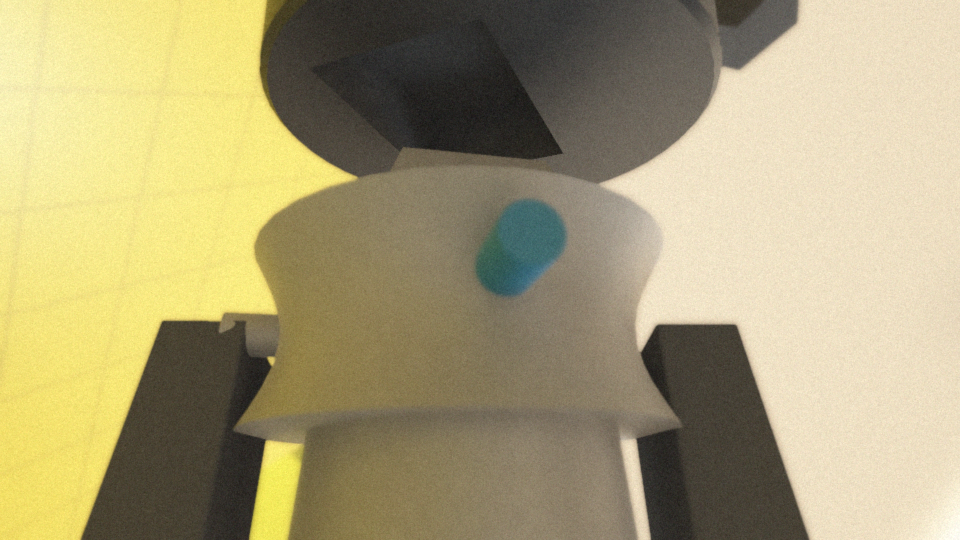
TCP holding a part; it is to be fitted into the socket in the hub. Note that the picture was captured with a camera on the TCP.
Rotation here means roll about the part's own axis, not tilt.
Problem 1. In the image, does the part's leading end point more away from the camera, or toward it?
away
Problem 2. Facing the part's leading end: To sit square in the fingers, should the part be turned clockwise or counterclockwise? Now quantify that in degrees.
clockwise, 10 deg
